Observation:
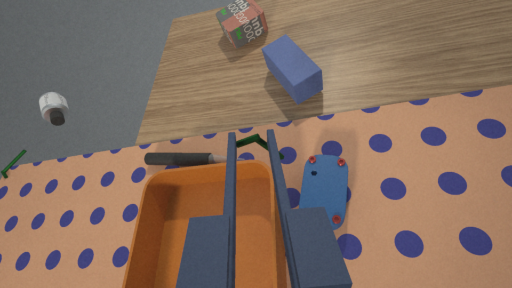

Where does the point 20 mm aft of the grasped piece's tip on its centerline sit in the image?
(268, 147)

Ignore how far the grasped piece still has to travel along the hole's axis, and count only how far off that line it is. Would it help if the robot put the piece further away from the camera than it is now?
No

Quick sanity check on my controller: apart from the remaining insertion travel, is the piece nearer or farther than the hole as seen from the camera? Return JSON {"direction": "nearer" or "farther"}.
{"direction": "farther"}

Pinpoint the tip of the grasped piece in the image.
(281, 157)

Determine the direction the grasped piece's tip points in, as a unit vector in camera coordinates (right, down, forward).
[0.49, 0.34, 0.80]

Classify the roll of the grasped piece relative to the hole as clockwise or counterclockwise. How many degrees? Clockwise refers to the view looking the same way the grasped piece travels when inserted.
Can't tell exactly from this view: probably between 15° clockwise and 31° counterclockwise. I'd look again from closer, or from another side.

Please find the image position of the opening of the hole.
(314, 172)

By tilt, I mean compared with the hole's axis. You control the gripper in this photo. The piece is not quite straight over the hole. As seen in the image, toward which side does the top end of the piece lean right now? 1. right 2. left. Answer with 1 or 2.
2

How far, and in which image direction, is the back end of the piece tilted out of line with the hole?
15° to the left

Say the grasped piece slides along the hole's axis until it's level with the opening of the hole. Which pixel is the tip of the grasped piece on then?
(289, 174)
